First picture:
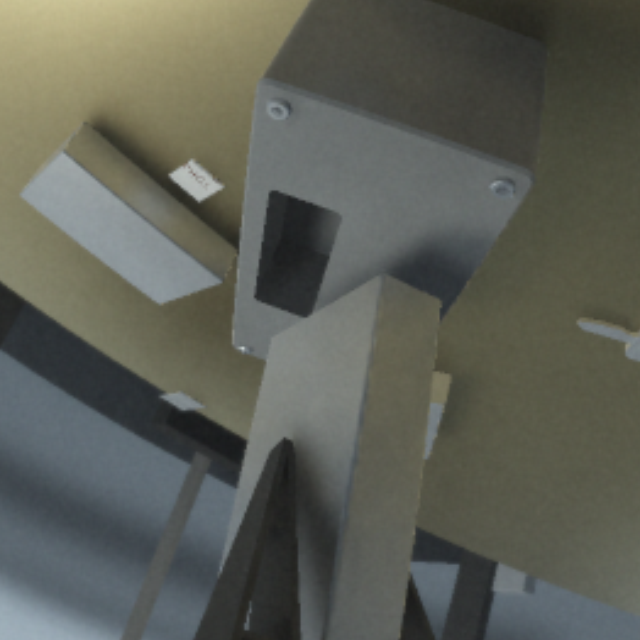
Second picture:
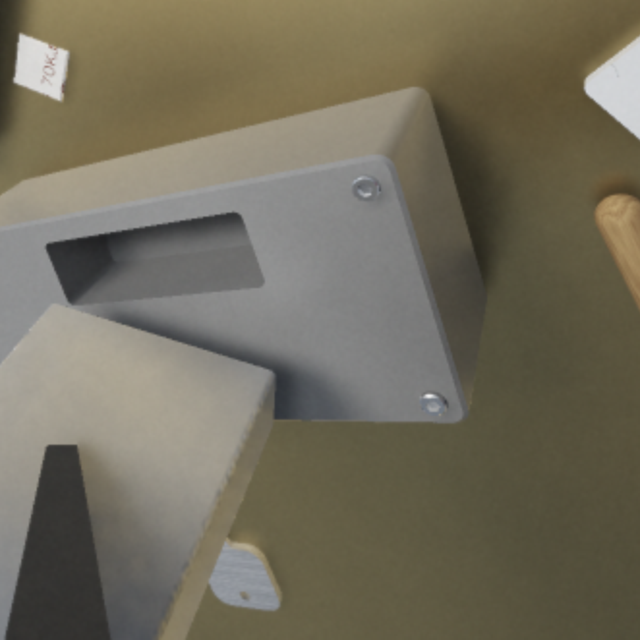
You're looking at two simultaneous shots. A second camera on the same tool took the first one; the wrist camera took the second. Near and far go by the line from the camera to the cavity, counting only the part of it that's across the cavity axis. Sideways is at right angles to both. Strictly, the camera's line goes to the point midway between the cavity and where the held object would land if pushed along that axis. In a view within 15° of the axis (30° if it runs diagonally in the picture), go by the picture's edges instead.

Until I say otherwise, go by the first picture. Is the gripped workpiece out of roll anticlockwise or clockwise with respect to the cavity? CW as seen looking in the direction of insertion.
clockwise
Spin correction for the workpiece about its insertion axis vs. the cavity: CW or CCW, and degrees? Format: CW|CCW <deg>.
CCW 23.1
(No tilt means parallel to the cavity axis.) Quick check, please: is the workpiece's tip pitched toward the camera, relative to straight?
Yes
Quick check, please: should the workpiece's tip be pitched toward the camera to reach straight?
No
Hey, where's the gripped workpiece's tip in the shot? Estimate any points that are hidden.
x=348, y=321
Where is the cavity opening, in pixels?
x=292, y=262
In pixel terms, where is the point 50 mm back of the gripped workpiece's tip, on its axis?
x=311, y=526
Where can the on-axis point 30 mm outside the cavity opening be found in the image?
x=250, y=365
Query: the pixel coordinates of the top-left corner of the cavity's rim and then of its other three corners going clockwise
x=269, y=188, x=343, y=214, x=310, y=320, x=253, y=299
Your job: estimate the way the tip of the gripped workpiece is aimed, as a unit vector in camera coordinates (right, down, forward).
[0.15, -0.79, 0.59]
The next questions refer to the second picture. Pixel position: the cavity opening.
x=146, y=263
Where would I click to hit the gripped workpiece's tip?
x=157, y=361
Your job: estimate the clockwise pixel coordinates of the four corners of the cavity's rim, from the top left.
x=43, y=243, x=240, y=210, x=267, y=286, x=69, y=306
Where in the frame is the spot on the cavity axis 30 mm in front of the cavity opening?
x=76, y=336
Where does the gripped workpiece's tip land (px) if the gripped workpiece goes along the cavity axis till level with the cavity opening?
x=178, y=333
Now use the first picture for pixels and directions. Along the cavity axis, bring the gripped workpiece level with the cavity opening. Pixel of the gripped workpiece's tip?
x=360, y=283
